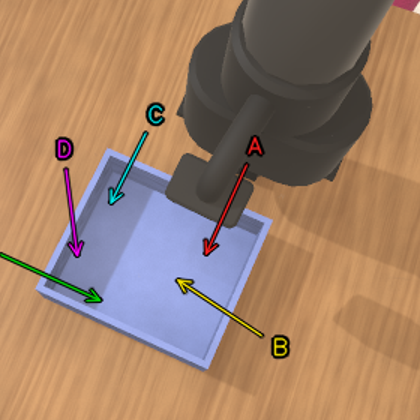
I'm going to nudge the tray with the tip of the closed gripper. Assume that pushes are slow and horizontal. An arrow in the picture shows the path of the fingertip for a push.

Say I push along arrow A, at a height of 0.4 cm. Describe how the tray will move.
It slides, and turns clockwise by about 10° (seen from above).
